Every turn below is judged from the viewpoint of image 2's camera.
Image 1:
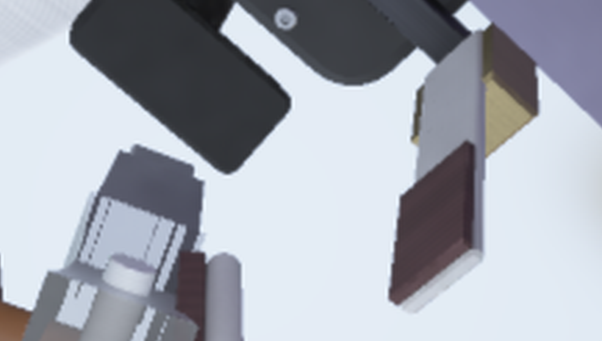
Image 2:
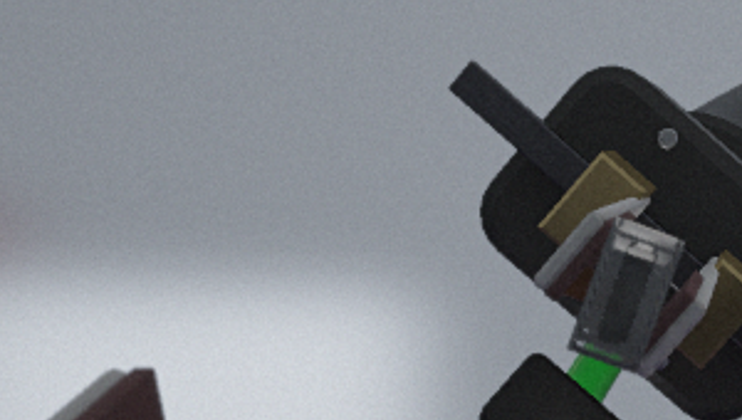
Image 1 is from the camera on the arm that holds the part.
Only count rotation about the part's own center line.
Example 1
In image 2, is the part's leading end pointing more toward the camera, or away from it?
Toward
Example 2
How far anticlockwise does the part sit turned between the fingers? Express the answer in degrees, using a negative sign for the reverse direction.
20.8
